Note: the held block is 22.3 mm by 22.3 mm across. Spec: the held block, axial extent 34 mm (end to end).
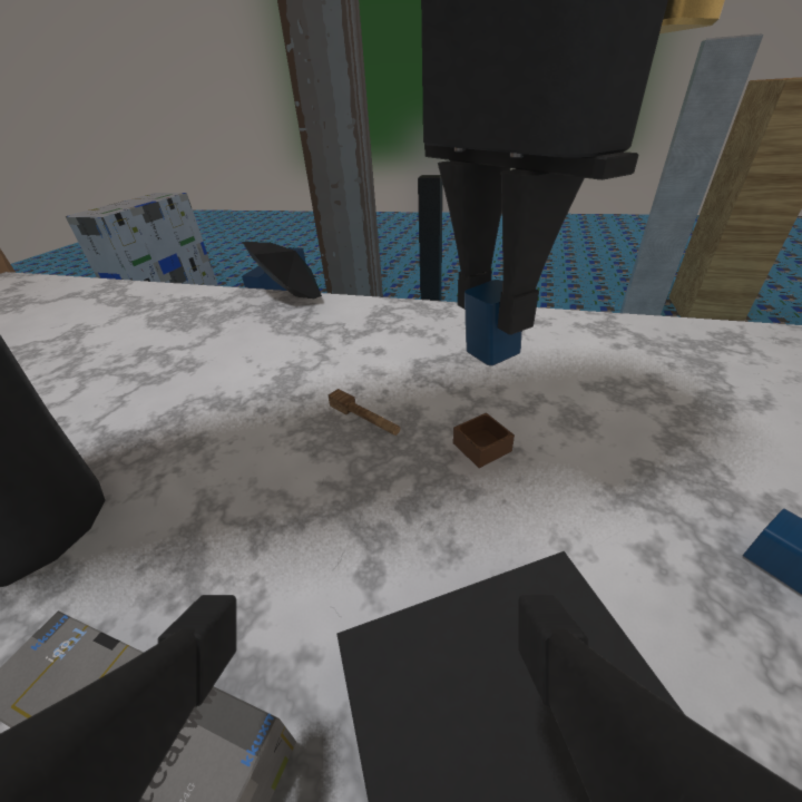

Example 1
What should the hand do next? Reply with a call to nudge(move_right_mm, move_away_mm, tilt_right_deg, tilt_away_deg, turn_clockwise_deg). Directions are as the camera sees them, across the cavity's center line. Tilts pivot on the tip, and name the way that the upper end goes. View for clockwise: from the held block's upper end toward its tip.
nudge(-0.8, -0.6, 4, 2, -1)
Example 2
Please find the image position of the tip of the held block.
(493, 351)
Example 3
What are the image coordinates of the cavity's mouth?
(483, 430)
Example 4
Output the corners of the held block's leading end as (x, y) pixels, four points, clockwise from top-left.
(463, 350), (495, 336), (523, 352), (490, 367)
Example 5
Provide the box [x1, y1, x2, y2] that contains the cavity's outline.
[457, 414, 511, 448]
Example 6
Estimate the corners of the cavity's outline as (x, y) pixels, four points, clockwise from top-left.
(457, 427), (485, 414), (511, 434), (481, 448)
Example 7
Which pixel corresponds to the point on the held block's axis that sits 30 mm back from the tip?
(493, 298)
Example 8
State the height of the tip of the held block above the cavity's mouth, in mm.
56 mm
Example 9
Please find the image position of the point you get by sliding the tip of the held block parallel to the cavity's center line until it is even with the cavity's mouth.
(485, 430)
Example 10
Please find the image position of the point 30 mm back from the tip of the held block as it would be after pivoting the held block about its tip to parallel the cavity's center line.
(498, 297)
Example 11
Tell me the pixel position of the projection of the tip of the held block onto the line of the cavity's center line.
(491, 351)
